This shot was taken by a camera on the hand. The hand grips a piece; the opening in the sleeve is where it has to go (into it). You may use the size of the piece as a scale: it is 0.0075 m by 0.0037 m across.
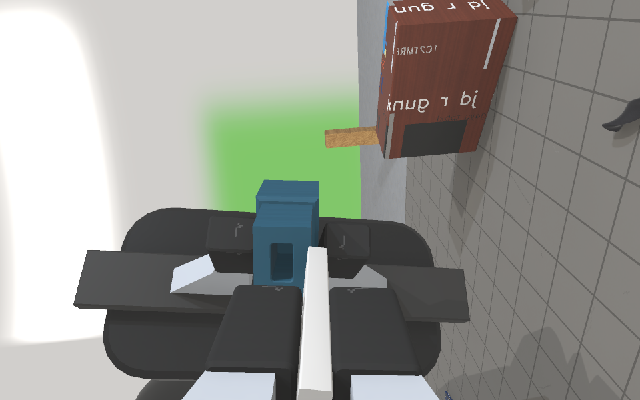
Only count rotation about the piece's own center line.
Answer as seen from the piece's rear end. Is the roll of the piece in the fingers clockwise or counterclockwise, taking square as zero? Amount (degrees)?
clockwise, 5°
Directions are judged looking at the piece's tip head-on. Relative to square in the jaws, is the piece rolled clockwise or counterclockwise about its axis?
counterclockwise
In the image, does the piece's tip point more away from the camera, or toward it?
away
